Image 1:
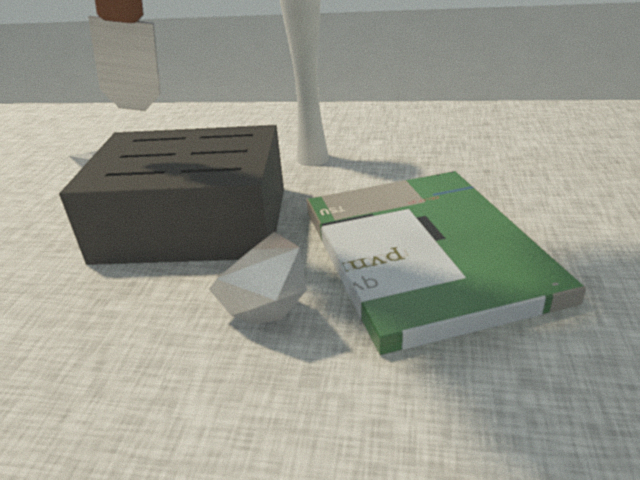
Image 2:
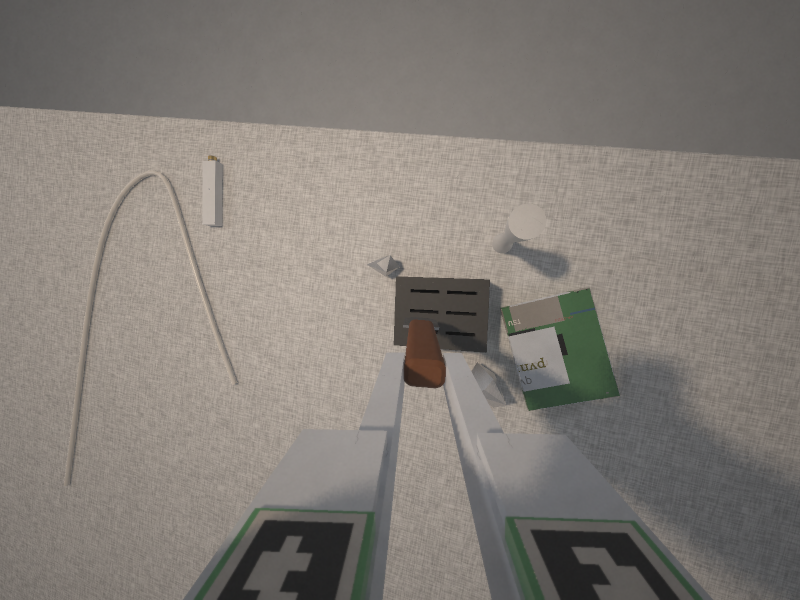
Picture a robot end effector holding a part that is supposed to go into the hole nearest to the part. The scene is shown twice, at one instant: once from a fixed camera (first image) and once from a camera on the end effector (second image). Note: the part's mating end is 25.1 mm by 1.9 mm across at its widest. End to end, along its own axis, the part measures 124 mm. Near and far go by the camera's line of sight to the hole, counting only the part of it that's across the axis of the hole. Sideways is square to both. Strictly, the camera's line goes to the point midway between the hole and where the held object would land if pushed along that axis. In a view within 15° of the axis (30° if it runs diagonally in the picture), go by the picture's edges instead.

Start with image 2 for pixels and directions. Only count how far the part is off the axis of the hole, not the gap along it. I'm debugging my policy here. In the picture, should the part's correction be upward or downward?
Upward

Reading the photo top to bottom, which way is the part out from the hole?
Toward the bottom

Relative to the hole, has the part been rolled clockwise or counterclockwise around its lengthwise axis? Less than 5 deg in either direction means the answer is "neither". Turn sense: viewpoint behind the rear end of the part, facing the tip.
neither

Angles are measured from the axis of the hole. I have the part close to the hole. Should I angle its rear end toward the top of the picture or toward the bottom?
Top

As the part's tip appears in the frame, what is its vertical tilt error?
Tip tilted up

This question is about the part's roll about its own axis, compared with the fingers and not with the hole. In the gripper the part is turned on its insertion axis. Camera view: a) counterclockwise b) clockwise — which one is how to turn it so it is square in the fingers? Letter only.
a

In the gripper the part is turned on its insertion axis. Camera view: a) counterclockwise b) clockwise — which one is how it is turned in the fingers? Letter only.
b

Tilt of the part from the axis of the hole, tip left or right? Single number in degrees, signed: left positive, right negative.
+9

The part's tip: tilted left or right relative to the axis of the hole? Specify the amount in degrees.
9 deg left

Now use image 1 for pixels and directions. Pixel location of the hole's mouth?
[147, 155]

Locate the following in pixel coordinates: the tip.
[132, 109]

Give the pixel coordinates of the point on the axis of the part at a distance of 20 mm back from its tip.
[126, 62]

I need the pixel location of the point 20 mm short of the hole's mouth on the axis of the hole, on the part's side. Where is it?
[136, 113]

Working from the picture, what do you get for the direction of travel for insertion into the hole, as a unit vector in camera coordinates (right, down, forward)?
[0.06, 0.83, 0.55]

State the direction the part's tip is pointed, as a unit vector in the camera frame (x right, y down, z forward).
[-0.09, 0.80, 0.59]

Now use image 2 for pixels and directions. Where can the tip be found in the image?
[420, 318]

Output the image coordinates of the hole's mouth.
[424, 311]

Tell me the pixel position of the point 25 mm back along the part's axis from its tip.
[420, 324]

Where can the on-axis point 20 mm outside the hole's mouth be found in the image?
[421, 313]

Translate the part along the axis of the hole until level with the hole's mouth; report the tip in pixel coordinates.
[423, 314]

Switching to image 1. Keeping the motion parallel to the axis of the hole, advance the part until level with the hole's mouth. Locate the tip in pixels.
[145, 158]

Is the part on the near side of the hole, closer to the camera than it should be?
Yes

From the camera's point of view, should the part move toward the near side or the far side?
Toward the far side.

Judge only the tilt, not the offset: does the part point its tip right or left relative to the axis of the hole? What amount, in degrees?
7 deg left

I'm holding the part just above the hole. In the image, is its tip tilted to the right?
No
